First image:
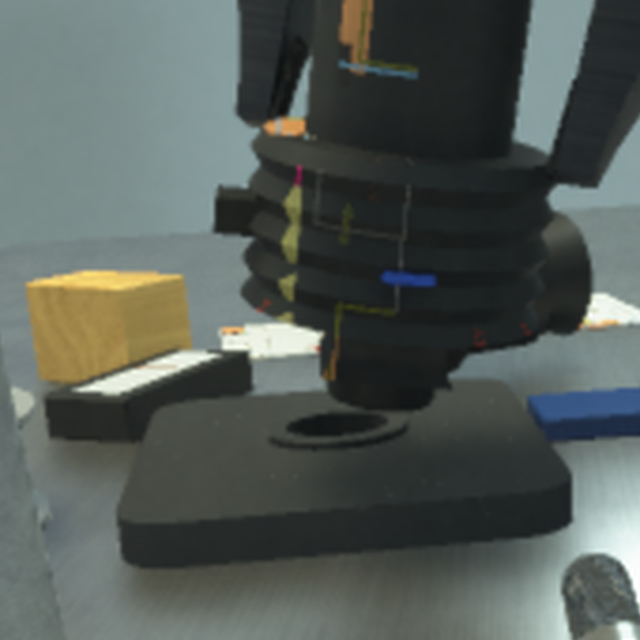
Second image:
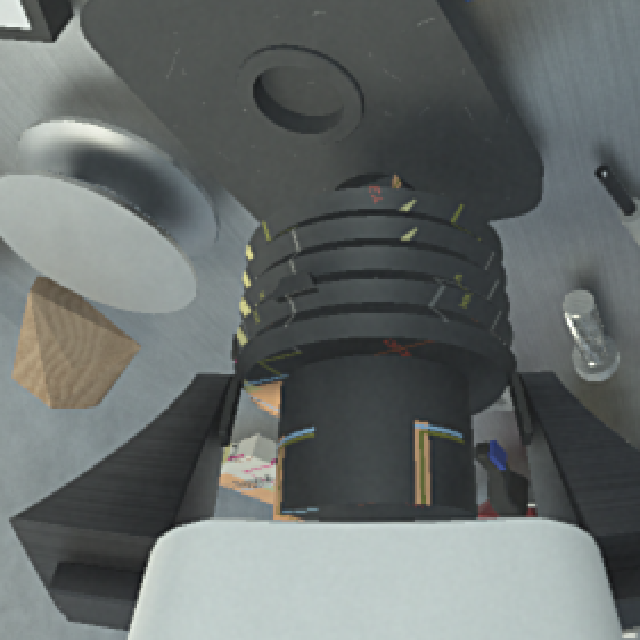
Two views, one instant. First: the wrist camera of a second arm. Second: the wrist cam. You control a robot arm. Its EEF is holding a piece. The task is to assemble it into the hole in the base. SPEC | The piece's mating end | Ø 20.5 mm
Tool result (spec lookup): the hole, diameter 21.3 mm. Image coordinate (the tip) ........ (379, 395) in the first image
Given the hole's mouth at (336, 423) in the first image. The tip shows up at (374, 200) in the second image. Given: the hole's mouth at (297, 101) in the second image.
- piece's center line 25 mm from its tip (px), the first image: (394, 263)
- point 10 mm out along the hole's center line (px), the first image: (333, 376)
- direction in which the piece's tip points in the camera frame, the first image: [-0.11, 0.91, 0.40]
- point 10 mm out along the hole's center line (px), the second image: (285, 133)
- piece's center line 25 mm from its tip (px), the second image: (375, 296)
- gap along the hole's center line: 11 mm
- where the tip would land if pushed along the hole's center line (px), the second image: (383, 165)
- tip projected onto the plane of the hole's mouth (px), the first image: (383, 450)
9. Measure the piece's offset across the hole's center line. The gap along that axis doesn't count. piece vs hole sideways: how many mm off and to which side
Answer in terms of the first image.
9 mm, right
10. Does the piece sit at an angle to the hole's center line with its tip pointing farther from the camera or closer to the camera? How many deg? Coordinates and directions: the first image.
6 deg farther
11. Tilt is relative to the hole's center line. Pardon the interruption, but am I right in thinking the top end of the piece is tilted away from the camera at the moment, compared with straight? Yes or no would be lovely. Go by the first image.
No
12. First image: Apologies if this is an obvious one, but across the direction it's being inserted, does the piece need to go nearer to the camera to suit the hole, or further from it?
further
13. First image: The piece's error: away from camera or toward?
Toward the camera.
